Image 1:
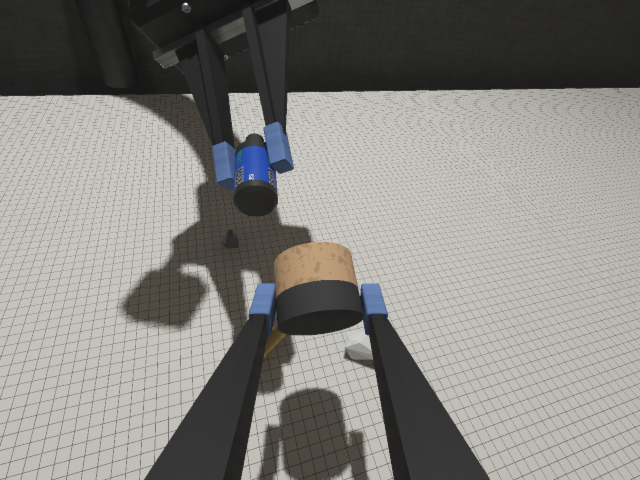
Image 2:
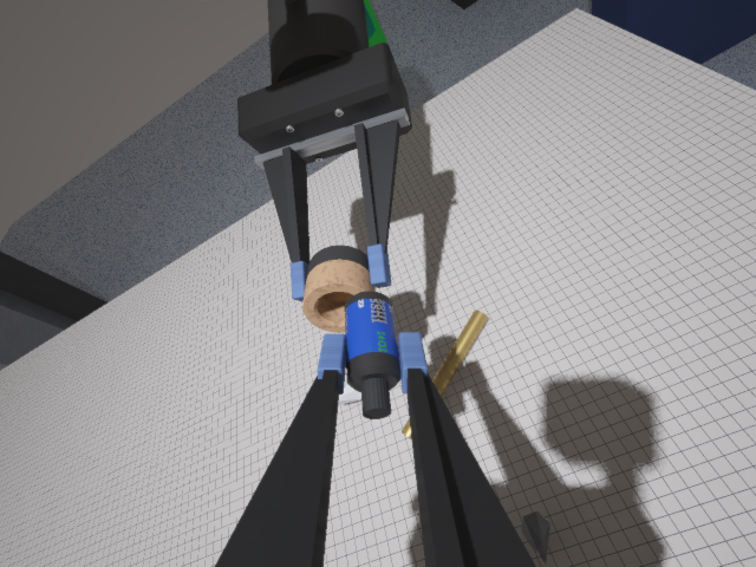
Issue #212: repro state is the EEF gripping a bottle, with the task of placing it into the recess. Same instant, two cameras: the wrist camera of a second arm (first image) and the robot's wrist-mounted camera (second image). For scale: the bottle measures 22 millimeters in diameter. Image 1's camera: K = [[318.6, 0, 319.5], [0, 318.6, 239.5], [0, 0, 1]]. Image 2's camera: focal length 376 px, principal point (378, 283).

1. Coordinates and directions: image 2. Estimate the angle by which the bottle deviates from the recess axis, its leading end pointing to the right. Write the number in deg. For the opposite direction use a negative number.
-3
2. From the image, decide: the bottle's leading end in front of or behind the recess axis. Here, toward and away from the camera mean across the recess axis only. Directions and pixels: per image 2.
in front
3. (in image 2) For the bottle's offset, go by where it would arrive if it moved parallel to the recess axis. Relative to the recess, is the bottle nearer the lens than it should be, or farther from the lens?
Nearer
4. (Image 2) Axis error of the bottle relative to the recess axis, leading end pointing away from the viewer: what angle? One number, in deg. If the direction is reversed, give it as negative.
-7
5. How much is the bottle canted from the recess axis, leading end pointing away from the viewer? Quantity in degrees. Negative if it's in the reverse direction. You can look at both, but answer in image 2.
-7
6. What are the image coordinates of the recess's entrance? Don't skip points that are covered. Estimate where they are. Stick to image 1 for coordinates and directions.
(312, 261)
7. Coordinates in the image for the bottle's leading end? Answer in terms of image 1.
(256, 204)
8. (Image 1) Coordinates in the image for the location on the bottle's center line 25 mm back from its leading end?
(255, 171)
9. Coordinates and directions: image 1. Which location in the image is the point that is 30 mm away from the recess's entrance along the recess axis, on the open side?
(306, 214)
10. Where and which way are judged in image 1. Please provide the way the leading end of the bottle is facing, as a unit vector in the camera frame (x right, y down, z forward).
[0.13, 0.79, -0.60]
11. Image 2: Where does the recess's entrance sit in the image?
(339, 309)
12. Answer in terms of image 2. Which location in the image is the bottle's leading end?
(368, 303)
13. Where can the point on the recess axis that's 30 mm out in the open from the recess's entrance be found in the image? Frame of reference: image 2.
(336, 353)
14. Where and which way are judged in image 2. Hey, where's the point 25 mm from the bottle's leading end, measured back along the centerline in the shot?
(371, 350)
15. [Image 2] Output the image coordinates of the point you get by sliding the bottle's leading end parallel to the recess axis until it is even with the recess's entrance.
(367, 269)
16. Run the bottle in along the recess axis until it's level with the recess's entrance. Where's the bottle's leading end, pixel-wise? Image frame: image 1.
(257, 246)
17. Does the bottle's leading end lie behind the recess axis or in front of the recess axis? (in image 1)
in front
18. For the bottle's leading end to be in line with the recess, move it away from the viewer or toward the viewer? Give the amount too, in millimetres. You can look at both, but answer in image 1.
20.9 mm away
